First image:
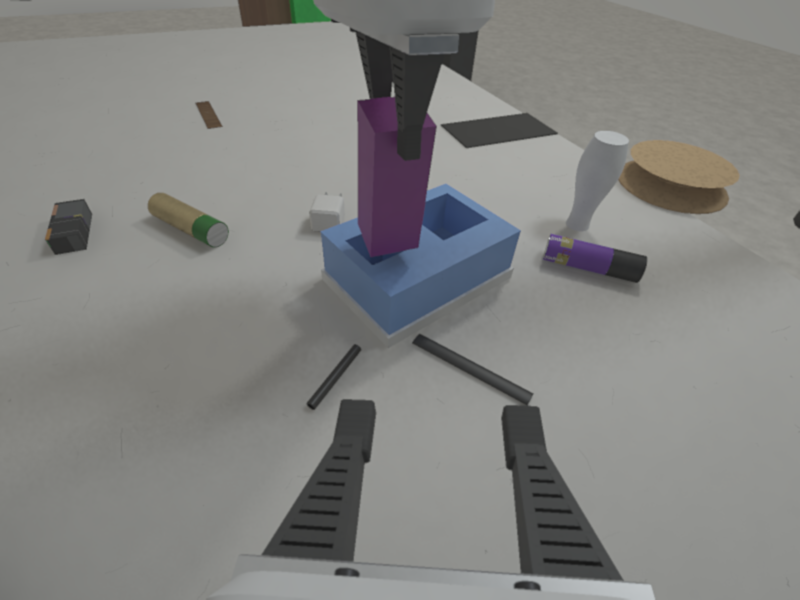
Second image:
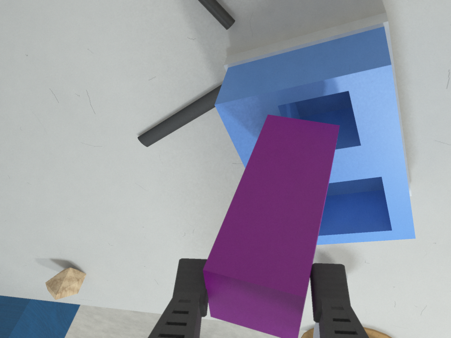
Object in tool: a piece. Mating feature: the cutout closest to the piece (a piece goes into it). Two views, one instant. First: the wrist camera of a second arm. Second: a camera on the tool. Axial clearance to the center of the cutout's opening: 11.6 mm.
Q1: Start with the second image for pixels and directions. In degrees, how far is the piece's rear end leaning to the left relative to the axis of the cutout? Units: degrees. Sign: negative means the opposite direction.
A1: 7

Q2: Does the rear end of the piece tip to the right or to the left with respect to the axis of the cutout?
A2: left

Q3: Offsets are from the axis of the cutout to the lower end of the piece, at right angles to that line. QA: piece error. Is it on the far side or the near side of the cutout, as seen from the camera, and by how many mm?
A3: Far side, 3.1 mm

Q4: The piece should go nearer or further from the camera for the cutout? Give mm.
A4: Nearer, 3.1 mm.

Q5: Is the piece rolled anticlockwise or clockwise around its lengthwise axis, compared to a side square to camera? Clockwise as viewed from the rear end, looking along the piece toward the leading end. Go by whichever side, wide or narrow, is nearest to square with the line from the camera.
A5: anticlockwise

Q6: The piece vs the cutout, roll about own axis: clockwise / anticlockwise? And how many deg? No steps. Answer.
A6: clockwise, 19 deg
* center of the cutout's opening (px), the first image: (378, 244)
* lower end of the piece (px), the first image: (387, 235)
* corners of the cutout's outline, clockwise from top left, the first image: (344, 240), (383, 224), (411, 247), (372, 265)
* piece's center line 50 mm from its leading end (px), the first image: (392, 164)
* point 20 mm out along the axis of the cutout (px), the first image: (378, 217)
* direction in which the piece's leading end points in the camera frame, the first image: [-0.08, 0.62, 0.78]
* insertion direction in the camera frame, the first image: [-0.04, 0.71, 0.70]
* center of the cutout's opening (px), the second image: (320, 126)
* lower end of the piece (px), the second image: (300, 146)
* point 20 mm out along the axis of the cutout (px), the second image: (318, 155)
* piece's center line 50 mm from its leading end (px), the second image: (273, 235)
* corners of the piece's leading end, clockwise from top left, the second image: (267, 114), (339, 125), (330, 177), (266, 165)
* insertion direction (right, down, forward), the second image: [0.19, -0.69, 0.69]
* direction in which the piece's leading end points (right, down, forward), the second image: [0.31, -0.67, 0.67]
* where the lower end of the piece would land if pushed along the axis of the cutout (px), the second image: (301, 130)
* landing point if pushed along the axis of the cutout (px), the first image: (387, 250)
